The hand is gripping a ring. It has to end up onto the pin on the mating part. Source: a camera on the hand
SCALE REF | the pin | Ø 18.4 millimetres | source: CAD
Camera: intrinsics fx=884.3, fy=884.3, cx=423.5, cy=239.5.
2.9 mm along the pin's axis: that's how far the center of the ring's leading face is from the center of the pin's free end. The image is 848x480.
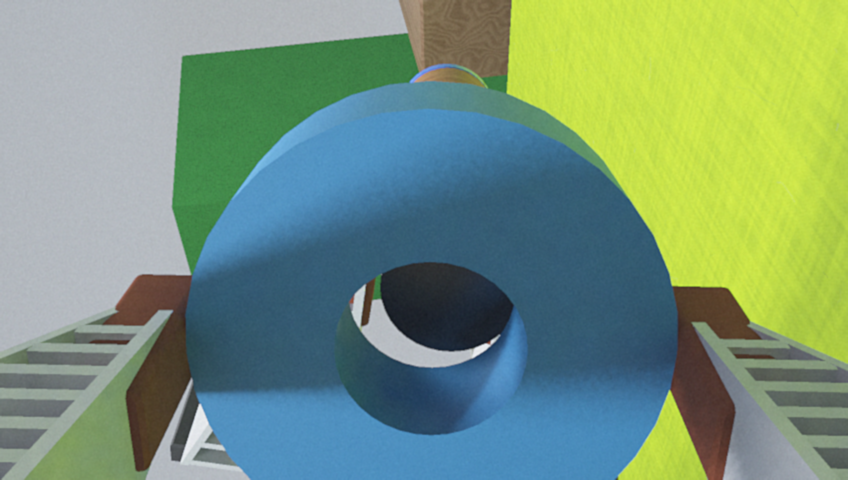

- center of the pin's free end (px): [451, 288]
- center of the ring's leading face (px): [431, 292]
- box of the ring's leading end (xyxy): [220, 81, 643, 472]
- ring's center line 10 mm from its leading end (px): [431, 327]
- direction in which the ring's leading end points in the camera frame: [0.02, -0.34, 0.94]
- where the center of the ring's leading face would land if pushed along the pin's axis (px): [431, 283]

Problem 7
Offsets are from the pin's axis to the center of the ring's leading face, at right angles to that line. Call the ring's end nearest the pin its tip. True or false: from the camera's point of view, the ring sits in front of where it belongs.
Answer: True

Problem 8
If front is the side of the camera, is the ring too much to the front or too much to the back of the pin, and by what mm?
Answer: Too much to the front, 1 mm.

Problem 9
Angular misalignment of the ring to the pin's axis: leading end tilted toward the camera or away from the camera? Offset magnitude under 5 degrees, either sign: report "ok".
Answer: ok

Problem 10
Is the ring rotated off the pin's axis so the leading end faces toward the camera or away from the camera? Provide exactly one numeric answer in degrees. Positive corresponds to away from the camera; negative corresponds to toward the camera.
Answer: 2
